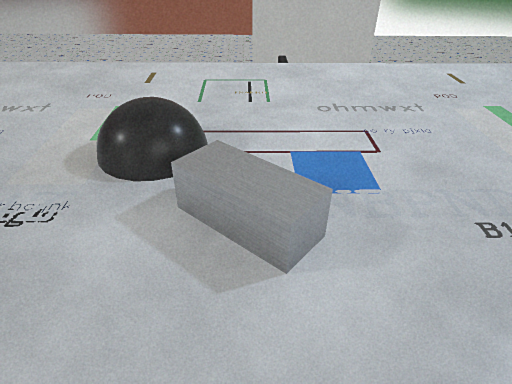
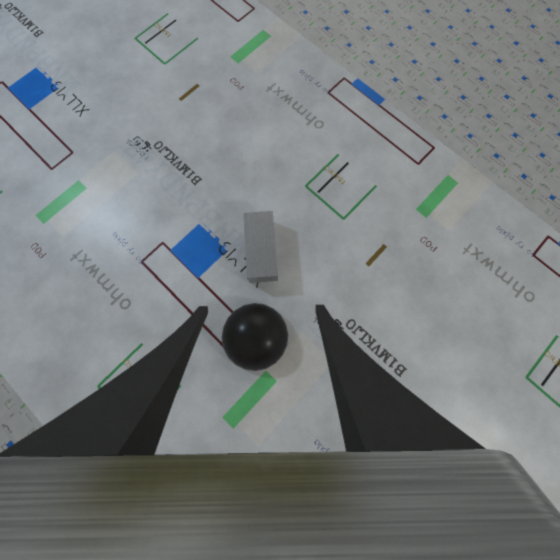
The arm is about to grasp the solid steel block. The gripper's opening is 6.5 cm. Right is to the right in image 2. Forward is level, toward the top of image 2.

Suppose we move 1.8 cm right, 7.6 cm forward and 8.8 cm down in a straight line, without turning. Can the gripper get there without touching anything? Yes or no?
Yes
